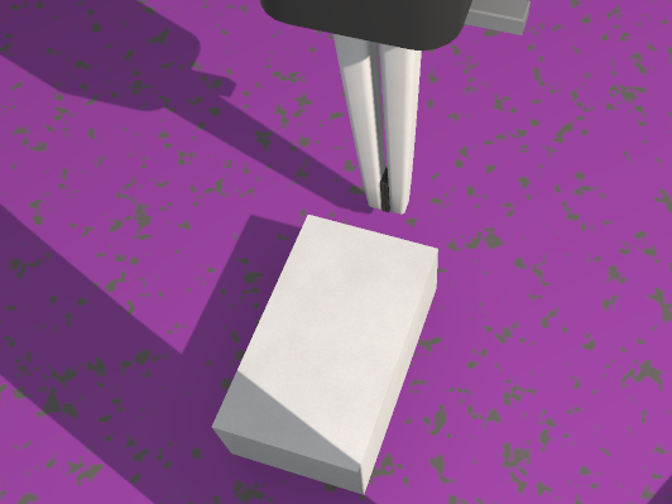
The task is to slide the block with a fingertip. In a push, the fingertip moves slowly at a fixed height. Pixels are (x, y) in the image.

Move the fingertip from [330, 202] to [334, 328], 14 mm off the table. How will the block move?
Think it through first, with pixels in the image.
In the image, it goes mostly down.
The center of mass is at [335, 350].
The push's line passes through the center of mass.
Pushing down, through the center of mass, slides it with almost no turn.
Answer: It slides along with almost no turn.
